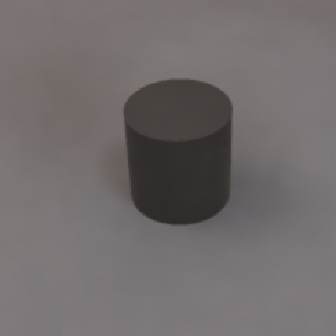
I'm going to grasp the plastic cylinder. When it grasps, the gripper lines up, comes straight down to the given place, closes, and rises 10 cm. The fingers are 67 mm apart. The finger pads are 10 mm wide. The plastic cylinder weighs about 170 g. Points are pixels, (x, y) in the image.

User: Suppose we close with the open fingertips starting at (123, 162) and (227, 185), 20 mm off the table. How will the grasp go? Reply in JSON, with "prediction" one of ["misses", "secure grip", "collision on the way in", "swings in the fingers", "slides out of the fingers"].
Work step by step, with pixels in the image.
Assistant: Way in: clear.
The fingers overlap it by 42 mm from their tips.
Width at the pads: 61 mm
Once gripped, the pads press on it about 5° from head-on.
Weight: about 170 g
Center of mass: (179, 151), 8 mm horizontally from the middle of where it's gripped
The pads can hold that.
Answer: {"prediction": "secure grip"}
